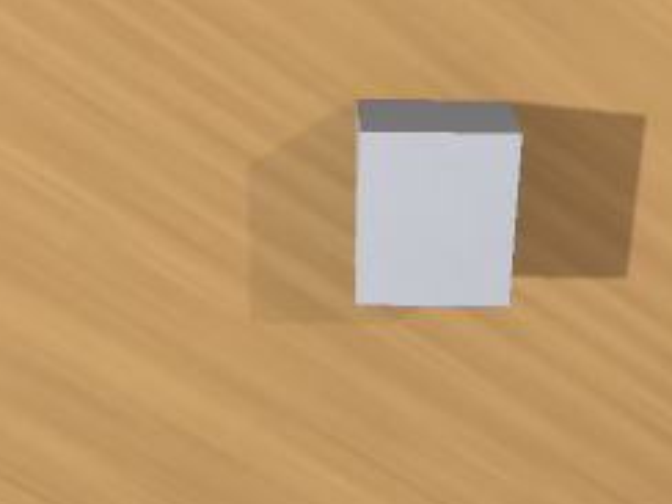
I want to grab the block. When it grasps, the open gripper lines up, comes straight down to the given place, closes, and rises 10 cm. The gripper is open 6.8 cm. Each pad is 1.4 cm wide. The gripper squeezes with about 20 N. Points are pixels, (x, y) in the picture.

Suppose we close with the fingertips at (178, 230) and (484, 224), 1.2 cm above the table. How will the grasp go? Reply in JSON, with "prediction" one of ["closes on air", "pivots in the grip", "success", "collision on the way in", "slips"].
{"prediction": "collision on the way in"}
